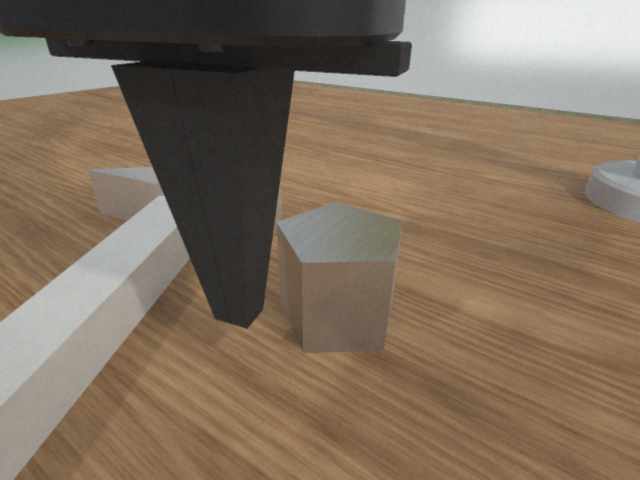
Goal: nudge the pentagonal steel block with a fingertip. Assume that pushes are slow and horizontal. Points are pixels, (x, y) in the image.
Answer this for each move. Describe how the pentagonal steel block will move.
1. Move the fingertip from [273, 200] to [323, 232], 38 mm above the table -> It slides along with almost no turn.
